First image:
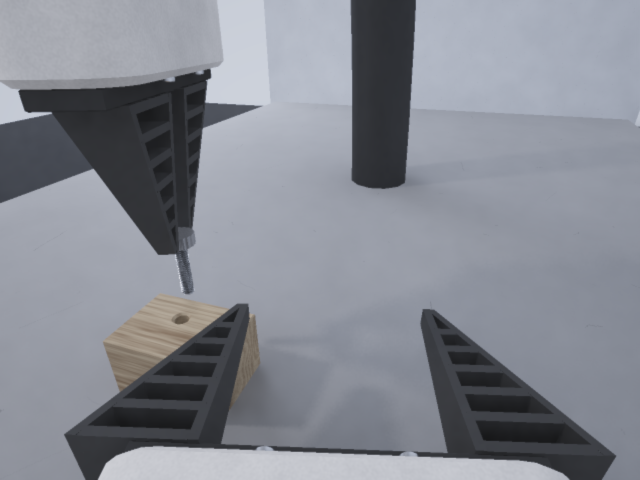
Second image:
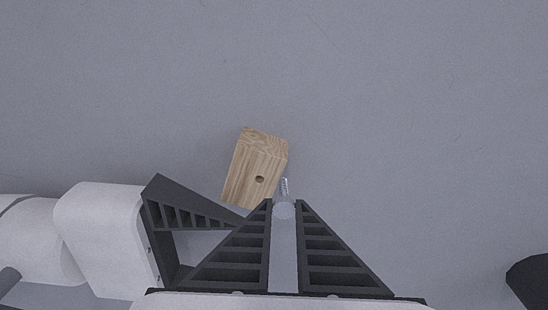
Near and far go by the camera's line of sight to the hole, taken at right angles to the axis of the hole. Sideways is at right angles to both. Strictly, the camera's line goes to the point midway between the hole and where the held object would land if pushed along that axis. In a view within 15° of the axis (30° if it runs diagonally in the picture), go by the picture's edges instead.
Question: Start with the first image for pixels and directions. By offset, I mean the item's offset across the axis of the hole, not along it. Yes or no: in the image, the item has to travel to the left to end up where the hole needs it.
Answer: Yes
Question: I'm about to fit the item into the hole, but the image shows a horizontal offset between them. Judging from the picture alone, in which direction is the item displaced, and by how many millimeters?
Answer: Right, 5.3 mm.
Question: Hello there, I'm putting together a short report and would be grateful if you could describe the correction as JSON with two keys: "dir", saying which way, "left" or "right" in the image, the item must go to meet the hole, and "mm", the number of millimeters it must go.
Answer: {"dir": "left", "mm": 5.3}
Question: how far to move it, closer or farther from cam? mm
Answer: closer, 16.7 mm
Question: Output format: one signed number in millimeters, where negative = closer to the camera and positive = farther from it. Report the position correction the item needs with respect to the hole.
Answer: -16.7
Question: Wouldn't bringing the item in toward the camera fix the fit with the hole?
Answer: Yes
